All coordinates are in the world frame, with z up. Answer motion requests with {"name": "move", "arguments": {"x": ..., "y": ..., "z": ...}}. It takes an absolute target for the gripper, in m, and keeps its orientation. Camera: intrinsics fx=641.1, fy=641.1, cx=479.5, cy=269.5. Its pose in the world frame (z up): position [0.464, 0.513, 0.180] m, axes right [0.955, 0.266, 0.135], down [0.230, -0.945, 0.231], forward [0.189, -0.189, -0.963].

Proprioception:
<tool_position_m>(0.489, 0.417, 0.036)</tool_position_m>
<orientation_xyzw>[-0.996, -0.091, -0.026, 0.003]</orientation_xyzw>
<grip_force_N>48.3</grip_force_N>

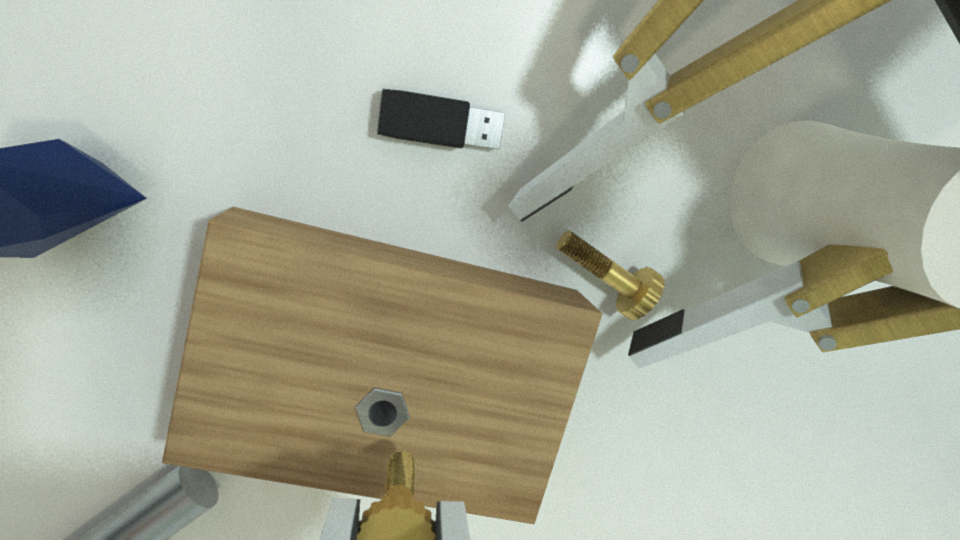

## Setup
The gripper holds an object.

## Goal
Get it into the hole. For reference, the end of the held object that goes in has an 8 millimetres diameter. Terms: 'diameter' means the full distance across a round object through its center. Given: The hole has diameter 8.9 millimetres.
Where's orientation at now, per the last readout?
[-0.996, -0.091, -0.026, 0.003]
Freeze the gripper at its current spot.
{"name": "move", "arguments": {"x": 0.489, "y": 0.417, "z": 0.036}}
